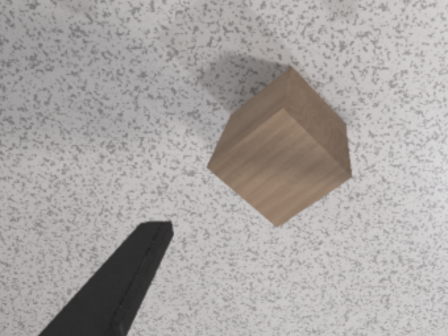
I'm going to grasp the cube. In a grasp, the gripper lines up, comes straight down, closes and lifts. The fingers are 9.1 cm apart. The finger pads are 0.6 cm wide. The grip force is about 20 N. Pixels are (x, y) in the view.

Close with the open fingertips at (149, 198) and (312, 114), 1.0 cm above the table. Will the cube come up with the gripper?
No
